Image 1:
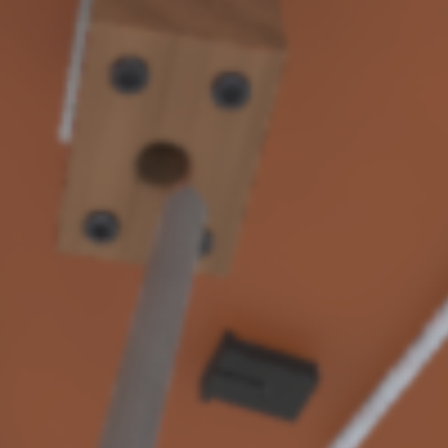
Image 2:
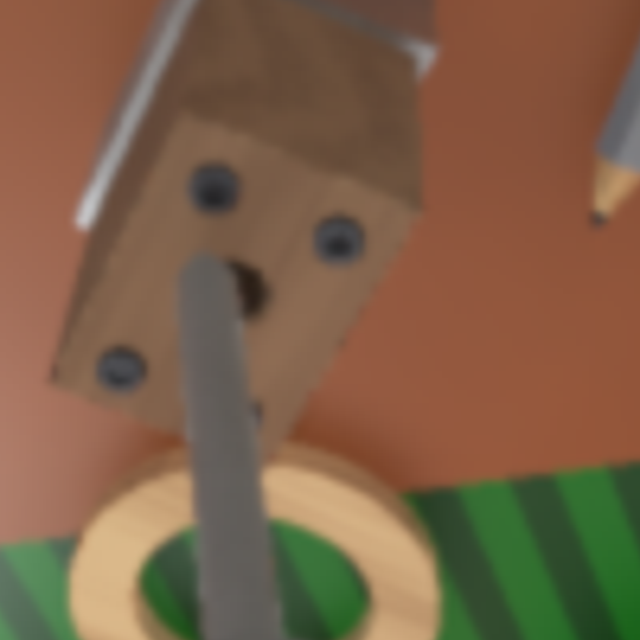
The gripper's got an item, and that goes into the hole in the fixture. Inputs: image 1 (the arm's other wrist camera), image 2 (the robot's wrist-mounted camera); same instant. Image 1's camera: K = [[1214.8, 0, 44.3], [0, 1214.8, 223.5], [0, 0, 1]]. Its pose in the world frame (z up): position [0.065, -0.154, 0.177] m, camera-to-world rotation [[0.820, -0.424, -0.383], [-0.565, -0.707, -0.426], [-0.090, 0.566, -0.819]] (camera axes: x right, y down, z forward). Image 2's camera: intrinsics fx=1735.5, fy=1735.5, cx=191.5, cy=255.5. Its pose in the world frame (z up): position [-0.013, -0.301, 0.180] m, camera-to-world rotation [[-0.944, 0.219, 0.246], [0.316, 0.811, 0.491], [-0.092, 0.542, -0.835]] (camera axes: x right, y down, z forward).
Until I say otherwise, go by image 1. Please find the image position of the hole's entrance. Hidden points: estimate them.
(161, 167)

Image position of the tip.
(188, 194)

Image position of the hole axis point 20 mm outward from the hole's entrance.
(160, 264)

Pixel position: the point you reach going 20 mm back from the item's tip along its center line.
(163, 297)

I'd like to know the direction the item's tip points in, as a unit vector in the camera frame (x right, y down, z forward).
[0.23, -0.58, 0.78]

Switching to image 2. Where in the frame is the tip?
(203, 263)

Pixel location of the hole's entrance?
(231, 294)

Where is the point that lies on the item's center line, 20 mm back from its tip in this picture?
(218, 404)

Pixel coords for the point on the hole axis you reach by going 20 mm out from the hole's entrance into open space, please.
(213, 434)

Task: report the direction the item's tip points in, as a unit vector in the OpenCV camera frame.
[-0.05, -0.55, 0.83]

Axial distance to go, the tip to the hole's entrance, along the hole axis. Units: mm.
1.1 mm

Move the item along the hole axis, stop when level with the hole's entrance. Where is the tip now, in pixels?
(204, 257)

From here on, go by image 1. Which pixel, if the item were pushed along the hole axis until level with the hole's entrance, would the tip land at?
(188, 189)

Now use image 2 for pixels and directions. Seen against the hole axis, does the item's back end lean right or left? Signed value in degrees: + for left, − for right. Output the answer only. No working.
-8

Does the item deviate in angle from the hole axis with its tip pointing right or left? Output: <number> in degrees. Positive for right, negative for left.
-8

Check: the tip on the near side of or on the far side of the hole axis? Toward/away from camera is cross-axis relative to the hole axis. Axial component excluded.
Near side

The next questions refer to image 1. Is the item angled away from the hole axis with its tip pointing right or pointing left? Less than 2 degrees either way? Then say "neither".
Right

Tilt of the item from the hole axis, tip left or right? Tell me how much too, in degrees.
8 degrees right

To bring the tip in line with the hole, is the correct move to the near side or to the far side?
Near side
